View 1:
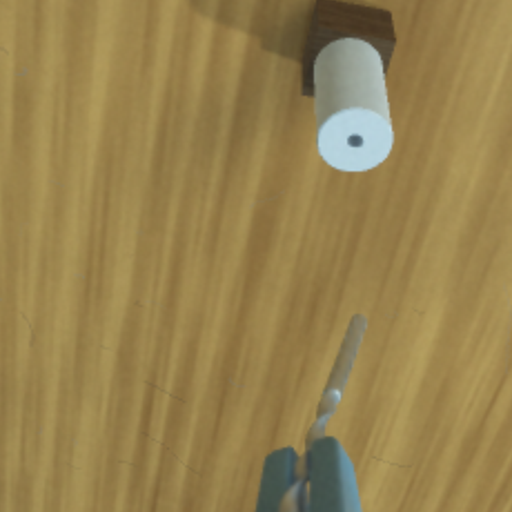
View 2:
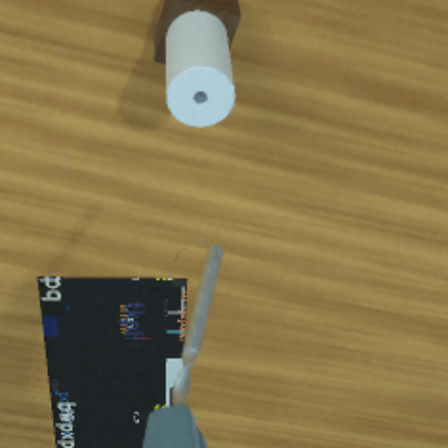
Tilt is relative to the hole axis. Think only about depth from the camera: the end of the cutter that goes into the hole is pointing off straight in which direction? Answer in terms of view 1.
Away from the camera

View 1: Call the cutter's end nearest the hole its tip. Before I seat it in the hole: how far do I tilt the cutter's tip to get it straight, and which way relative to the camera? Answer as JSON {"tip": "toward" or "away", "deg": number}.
{"tip": "toward", "deg": 14}

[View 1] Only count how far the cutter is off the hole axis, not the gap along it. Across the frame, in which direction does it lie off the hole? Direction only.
left

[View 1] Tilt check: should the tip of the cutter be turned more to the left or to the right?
left

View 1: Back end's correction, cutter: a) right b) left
a

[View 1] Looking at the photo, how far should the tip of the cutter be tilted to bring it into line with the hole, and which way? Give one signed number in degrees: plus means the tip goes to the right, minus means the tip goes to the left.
-13°

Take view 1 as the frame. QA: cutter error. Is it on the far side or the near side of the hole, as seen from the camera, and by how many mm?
Far side, 1.2 mm

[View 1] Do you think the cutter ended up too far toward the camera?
No

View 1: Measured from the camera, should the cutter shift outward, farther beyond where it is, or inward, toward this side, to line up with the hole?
Inward
